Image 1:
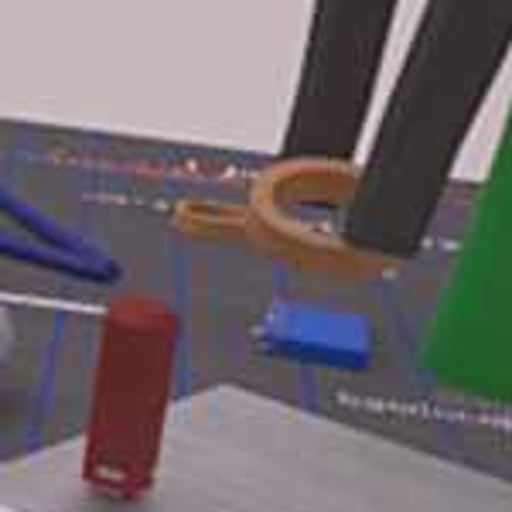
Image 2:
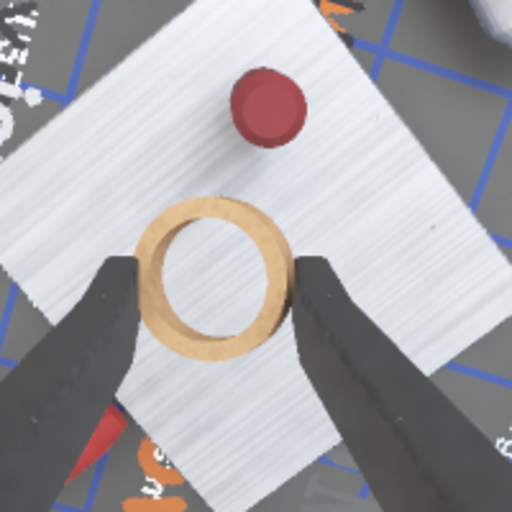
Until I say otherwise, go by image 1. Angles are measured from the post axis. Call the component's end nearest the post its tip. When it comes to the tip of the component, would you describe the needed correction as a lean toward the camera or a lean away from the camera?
Toward
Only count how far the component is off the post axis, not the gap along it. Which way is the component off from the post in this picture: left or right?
right
